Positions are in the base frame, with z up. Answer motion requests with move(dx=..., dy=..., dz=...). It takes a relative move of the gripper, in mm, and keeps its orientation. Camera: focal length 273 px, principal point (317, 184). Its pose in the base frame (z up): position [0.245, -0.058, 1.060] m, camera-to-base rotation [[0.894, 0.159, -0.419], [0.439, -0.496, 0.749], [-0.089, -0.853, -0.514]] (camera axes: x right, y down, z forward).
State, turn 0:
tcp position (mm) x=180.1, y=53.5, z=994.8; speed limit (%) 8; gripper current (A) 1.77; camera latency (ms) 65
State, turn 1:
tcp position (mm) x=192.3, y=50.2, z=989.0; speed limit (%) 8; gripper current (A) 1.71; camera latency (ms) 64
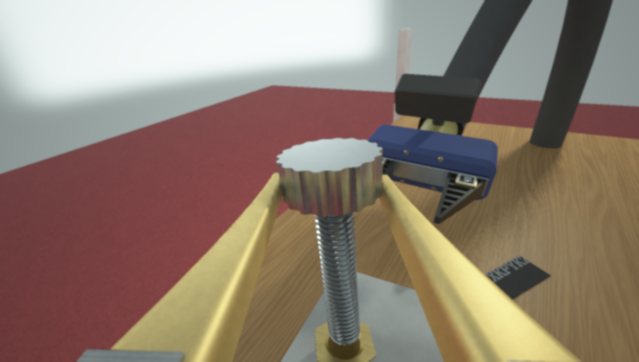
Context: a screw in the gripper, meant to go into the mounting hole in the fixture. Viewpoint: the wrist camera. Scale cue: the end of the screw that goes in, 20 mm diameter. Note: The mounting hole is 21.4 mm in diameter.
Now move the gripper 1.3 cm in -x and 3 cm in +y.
move(dx=-13.0, dy=30.0, dz=0.0)
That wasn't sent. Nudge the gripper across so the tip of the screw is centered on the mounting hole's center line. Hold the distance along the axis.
move(dx=-0.3, dy=0.4, dz=-0.1)
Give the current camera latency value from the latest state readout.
64 ms
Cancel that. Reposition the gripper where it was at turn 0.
move(dx=-12.2, dy=3.3, dz=5.8)
